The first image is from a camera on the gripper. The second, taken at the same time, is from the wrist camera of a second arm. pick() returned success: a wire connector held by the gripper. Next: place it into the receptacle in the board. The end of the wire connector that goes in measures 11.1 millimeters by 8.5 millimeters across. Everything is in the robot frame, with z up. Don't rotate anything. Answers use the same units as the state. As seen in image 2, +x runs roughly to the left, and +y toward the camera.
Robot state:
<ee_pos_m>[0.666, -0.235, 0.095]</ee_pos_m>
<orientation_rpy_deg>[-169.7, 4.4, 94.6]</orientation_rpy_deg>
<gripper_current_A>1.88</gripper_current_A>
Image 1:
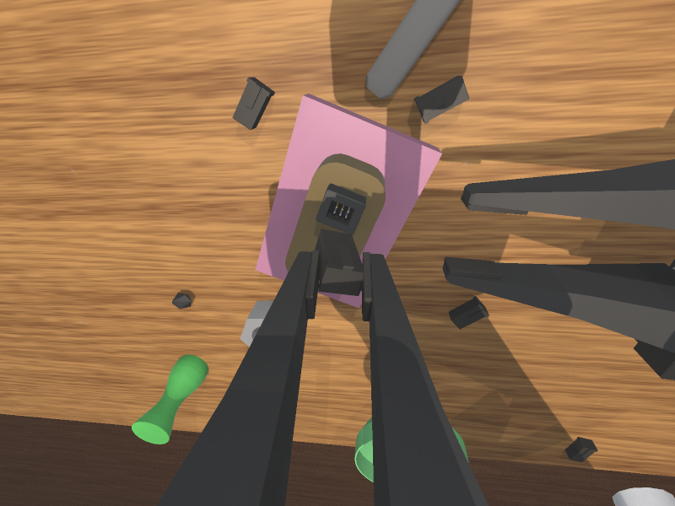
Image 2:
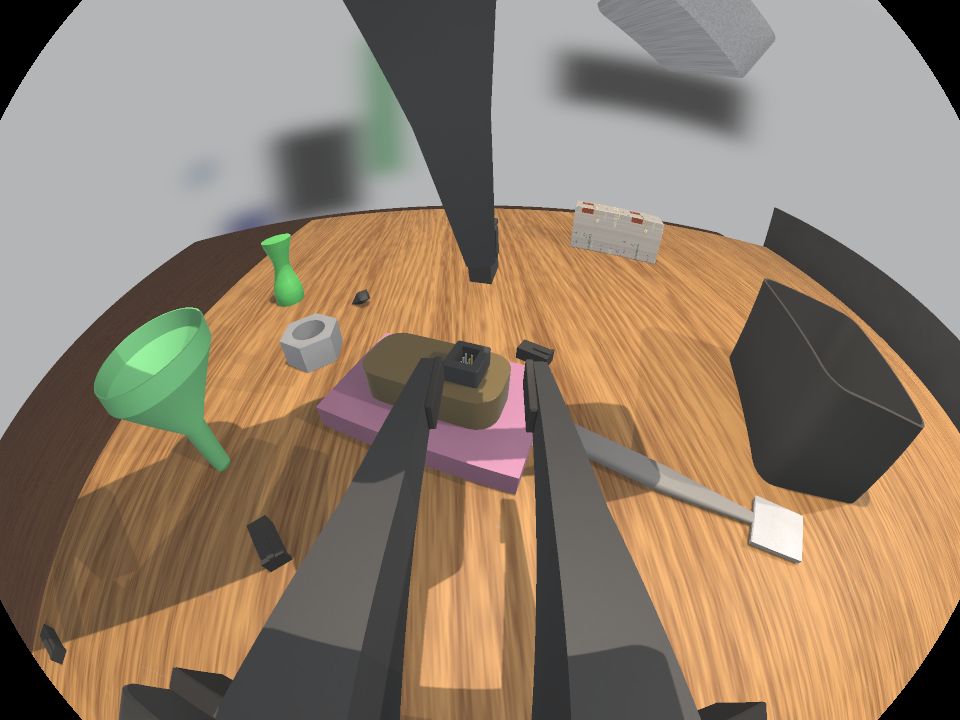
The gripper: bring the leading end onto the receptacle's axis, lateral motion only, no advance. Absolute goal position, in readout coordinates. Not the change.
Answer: [0.673, -0.237, 0.095]
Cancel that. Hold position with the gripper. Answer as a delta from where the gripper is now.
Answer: [0.000, 0.000, 0.000]
